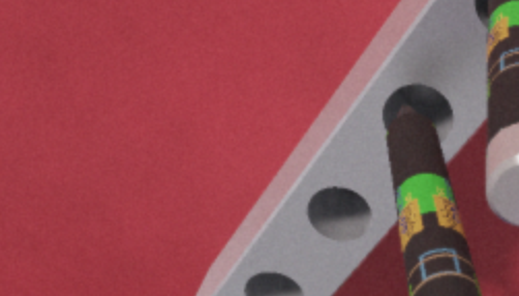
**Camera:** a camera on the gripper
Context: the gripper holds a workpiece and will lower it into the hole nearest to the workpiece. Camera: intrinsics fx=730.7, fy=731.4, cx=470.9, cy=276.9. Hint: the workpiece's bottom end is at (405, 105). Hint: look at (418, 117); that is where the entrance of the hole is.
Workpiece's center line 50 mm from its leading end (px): (424, 197)
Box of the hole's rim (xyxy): [382, 84, 453, 149]
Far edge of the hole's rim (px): (411, 148)
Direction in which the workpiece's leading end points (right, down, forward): [-0.16, -0.60, 0.78]
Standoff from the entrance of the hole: 0.0003 m
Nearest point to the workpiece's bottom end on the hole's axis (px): (417, 118)
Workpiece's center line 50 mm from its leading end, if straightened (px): (384, 200)
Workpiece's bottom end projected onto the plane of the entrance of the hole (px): (405, 104)
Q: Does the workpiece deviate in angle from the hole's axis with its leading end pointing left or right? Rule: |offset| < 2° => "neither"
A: Left
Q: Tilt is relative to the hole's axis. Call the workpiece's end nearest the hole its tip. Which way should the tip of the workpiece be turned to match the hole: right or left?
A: Right
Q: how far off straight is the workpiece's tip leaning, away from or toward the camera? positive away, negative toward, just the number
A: +3°
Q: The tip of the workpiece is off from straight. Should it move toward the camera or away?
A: toward
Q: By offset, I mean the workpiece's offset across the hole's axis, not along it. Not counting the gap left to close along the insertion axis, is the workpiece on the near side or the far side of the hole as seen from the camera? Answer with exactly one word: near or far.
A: near
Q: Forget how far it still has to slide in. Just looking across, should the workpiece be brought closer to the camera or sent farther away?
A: farther away
